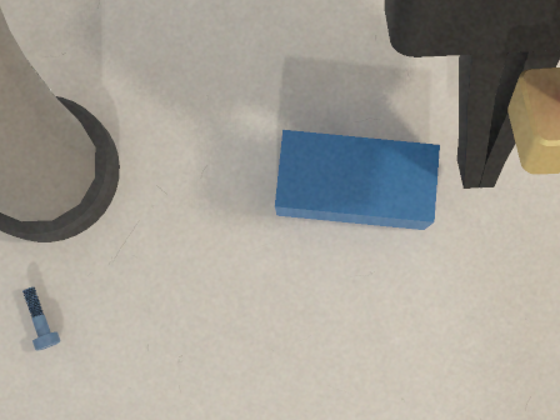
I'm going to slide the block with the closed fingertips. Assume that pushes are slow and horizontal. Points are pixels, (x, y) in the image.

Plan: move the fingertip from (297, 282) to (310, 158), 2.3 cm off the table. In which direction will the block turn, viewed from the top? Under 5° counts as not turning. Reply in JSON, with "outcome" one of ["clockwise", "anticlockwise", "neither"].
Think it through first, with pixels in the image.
In the image, it goes mostly up.
The center of mass is at (355, 181).
The push's line passes left of the center of mass.
Pushing up, left of the center of mass, turns it clockwise.
Answer: {"outcome": "clockwise"}
